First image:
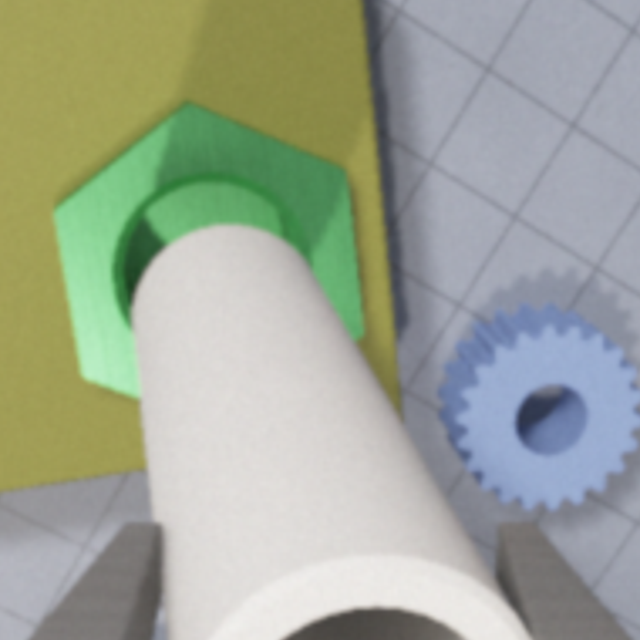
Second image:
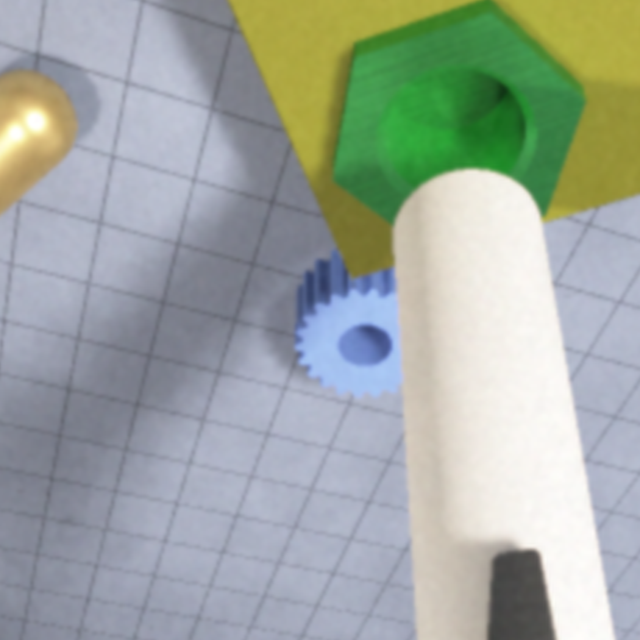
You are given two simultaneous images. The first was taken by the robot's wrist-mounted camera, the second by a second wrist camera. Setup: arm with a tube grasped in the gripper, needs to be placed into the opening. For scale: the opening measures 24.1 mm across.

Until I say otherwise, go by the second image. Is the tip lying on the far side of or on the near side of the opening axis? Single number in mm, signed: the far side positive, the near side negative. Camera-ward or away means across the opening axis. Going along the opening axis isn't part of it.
0.0
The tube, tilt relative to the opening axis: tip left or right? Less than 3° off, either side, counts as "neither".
neither
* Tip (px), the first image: (230,322)
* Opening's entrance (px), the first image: (213,275)
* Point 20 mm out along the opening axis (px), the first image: (226,311)
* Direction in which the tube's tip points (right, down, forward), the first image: [-0.14, -0.39, 0.91]
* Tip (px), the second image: (467,236)
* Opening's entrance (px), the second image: (456,142)
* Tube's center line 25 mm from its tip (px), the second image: (479,342)
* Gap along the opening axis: 25.7 mm
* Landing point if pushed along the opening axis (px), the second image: (456,142)
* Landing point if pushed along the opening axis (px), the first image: (213,274)
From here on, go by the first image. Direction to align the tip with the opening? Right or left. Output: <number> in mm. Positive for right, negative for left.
0.0
